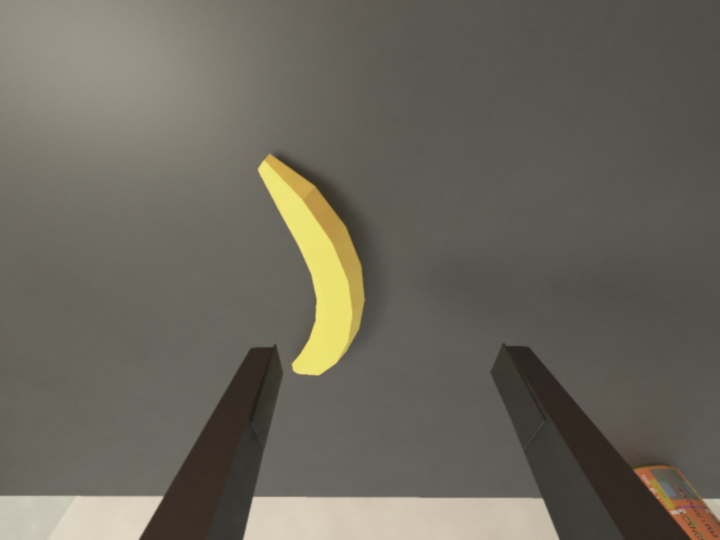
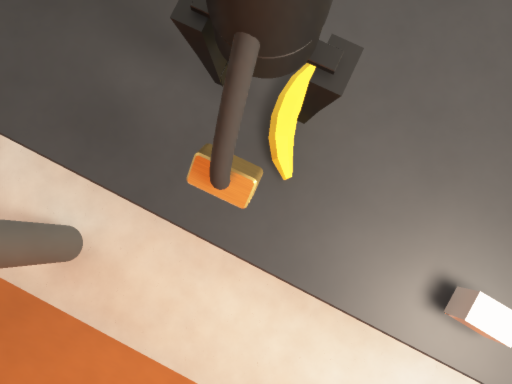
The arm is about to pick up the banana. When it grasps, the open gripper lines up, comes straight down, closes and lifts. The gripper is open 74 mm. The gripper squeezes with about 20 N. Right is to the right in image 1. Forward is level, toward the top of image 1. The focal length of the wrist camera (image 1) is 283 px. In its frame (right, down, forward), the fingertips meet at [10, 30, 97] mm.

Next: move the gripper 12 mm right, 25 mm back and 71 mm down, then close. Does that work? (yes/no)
no
